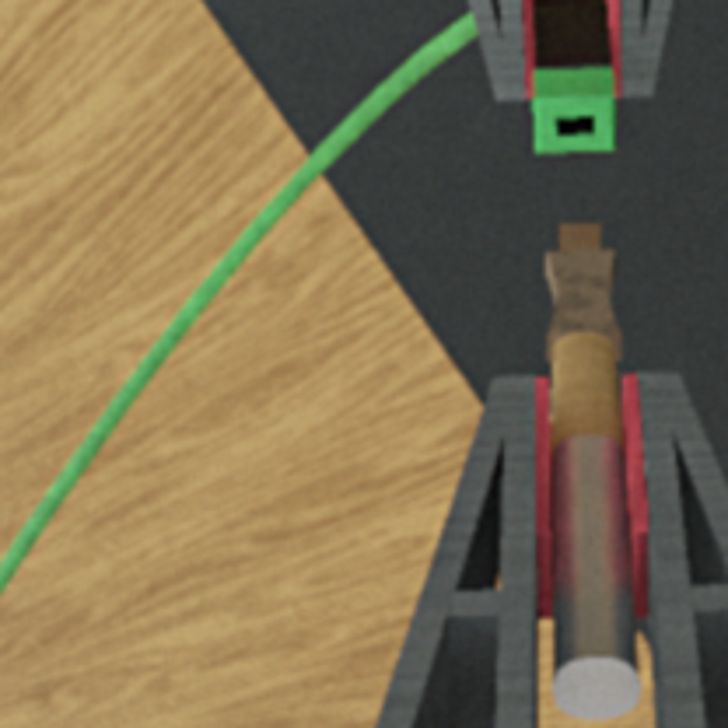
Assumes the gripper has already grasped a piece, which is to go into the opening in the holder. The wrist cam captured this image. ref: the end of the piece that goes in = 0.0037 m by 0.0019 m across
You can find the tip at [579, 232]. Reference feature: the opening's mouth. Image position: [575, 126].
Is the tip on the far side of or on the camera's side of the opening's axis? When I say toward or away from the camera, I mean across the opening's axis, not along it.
far side
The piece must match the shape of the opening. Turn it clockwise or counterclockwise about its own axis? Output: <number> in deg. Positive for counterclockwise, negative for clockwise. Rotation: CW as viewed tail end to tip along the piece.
0.6
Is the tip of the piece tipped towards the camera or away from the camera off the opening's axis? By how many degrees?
0.0°
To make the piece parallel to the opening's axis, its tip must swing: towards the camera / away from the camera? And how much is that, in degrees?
0.0°
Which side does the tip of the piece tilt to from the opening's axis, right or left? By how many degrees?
0.0°
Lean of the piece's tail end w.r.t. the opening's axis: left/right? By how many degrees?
0.0°
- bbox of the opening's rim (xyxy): [555, 115, 595, 136]
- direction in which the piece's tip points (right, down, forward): [-0.01, -0.50, 0.87]
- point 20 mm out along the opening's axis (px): [579, 236]
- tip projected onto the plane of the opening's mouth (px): [576, 134]
